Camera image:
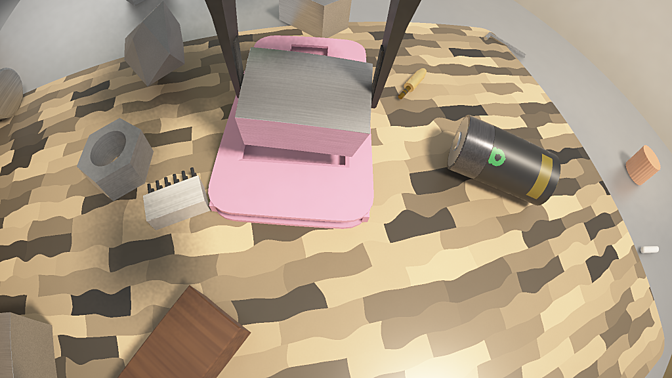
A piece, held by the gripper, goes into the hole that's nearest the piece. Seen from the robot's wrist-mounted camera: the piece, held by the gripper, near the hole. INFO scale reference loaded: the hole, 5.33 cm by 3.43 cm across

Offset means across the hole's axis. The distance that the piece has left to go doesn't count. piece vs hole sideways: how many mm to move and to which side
3.0 mm, left
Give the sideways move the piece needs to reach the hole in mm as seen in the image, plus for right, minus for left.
-3.0 mm
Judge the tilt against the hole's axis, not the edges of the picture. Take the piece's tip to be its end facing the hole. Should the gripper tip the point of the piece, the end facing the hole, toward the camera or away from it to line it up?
Toward the camera
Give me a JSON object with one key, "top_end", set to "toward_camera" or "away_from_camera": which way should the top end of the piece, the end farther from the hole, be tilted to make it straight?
{"top_end": "away_from_camera"}
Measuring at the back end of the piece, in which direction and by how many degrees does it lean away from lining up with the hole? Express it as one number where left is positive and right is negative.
-3°
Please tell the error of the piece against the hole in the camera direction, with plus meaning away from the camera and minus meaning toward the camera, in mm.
-4.4 mm
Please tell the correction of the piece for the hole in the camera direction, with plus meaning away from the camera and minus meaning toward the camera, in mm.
+4.4 mm
